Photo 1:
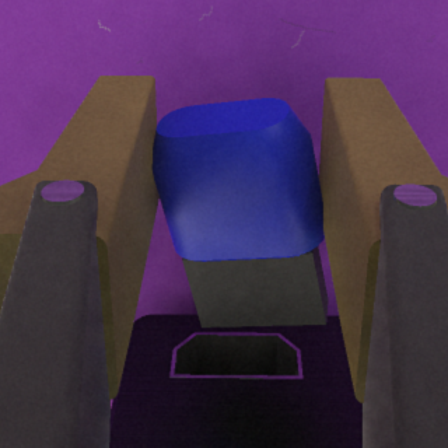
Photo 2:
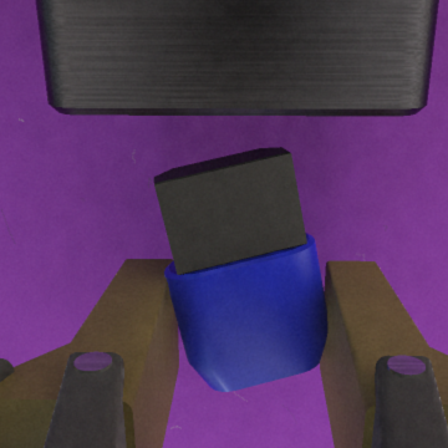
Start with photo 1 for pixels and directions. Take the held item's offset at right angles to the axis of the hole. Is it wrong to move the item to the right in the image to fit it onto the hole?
Yes
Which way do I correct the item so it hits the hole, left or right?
left
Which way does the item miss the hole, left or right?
right
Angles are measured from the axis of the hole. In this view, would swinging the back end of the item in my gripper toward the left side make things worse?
Yes
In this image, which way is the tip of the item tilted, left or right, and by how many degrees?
Right, 12 degrees
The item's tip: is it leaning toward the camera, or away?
away
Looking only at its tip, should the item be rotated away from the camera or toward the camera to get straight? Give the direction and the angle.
Toward the camera, 3°
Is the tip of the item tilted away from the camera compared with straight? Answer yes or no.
yes
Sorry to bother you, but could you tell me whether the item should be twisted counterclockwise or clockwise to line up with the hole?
Counterclockwise
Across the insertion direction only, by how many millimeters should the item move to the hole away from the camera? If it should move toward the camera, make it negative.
+1 mm
